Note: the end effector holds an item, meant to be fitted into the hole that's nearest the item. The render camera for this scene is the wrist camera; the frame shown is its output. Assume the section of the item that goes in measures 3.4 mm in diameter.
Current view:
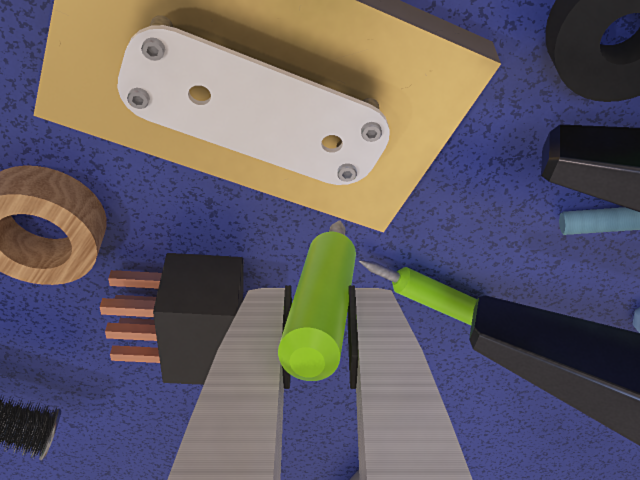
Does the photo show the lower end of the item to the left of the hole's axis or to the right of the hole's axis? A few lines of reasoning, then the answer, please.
Tip at (339, 221), hole at (332, 143)
Gap along the axis ≈ 27.2 mm
Pushed straight in, it lands at (337, 146)
Its miss has a component of 5.3 px to the right
Scale that way ≈ 4.11 px/mm
Offset = 5.3 / 4.11 = 1.3 mm
Final answer: Right
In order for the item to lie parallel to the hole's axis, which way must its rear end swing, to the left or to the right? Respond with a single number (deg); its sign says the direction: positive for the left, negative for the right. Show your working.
Tip at (339, 221)
50 mm back along its center line: (311, 345)
If it were straight, that would be at (346, 428)
The difference has a component of 31.5 px to the left
At about 6.45 px/mm, that's 31.5 / 6.45 = 4.9 mm
Its rear end leans asin(4.9 / 50) = 6° that way, so its tip points to the right
Final answer: -6
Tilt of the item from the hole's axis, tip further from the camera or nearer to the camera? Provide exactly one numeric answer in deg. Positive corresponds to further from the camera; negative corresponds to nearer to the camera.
21
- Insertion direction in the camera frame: [0.00, -0.69, 0.72]
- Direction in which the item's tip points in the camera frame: [0.11, -0.39, 0.91]
